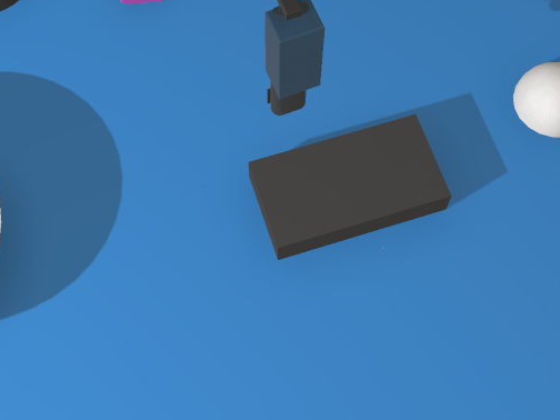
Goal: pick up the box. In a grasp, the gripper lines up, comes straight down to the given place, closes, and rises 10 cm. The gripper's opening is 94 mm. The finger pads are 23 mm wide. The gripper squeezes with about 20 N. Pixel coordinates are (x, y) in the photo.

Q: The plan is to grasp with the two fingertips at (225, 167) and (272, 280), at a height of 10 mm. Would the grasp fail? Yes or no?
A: Yes
